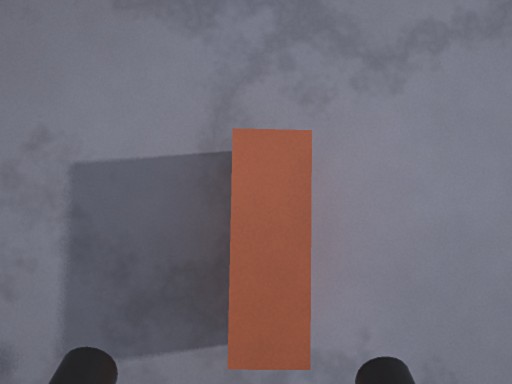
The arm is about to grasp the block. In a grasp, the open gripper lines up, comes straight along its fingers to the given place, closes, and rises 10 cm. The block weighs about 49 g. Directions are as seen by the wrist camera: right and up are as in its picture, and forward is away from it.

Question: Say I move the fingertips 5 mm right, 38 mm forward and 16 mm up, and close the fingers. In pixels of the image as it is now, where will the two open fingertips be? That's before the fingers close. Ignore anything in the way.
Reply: (180, 255) and (338, 261)

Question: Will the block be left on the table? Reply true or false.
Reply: false

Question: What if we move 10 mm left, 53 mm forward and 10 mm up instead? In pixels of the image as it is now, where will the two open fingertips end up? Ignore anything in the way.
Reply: (141, 265) and (283, 270)
